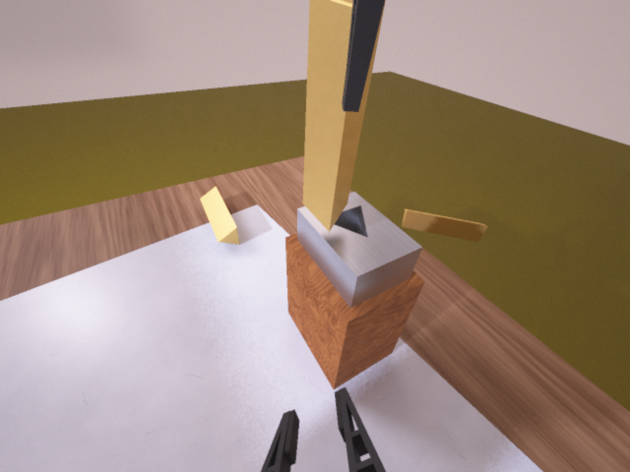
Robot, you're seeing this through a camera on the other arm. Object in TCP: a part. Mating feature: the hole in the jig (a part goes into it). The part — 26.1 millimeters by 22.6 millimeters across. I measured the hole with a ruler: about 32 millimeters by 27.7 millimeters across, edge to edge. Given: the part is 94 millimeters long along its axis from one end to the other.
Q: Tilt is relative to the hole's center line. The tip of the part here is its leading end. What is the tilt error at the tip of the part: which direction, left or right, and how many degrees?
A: Left, 2°
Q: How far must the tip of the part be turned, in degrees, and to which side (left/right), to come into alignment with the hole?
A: 2 degrees, right
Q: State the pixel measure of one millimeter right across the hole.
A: 1.6
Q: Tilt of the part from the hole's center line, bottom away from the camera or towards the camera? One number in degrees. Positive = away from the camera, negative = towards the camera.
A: 6
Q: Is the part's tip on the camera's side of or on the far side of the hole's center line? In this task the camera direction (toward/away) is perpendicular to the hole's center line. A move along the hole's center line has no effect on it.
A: Camera's side
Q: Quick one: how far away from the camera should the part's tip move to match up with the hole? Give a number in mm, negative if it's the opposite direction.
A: 10.8
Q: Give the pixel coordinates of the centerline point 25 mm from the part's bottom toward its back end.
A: (330, 176)
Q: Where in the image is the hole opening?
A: (349, 219)
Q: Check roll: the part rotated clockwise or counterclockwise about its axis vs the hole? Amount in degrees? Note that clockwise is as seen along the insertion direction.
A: 26° clockwise
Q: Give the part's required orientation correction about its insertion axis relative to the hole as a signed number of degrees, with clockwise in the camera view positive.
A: -26°
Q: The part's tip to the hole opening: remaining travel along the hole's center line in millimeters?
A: 11.0 mm
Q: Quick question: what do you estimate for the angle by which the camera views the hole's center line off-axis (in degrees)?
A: 53
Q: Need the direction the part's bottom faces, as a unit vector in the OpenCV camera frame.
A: [-0.06, 0.68, 0.73]
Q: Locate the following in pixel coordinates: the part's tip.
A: (326, 213)
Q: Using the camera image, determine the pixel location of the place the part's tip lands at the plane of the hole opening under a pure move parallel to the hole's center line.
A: (325, 228)
